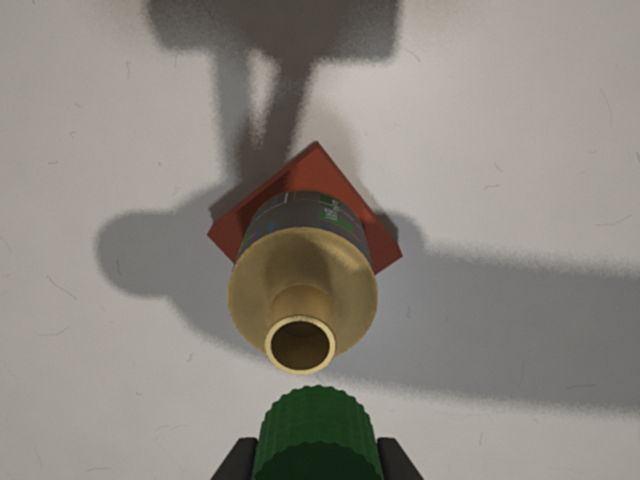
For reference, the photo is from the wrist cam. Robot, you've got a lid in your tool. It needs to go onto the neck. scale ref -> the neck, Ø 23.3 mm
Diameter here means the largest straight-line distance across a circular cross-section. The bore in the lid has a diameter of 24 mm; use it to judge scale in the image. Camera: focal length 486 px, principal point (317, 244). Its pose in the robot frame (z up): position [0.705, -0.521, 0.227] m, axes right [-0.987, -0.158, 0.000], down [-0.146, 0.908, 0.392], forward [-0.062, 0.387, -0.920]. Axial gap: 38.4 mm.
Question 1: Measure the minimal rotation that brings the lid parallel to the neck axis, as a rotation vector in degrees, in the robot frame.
[-10, -1, 0]
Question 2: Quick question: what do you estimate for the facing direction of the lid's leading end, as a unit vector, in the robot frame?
[-0.02, 0.17, -0.98]
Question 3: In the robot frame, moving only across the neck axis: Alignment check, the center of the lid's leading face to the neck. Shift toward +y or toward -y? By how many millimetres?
+y, 1.1 mm
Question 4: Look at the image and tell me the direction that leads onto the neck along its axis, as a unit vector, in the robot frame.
[0.00, 0.00, -1.00]
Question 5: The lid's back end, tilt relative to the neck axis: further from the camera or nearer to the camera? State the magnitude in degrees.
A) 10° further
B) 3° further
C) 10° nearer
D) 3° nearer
C
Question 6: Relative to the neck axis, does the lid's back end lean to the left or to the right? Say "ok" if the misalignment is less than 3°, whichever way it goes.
ok
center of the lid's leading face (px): (316, 436)
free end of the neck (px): (300, 346)
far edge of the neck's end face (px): (299, 374)
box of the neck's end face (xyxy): [265, 316, 335, 374]
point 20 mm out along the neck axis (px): (297, 387)
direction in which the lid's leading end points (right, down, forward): [-0.01, -0.22, 0.97]
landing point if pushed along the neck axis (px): (316, 345)
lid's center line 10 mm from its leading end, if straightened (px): (316, 469)
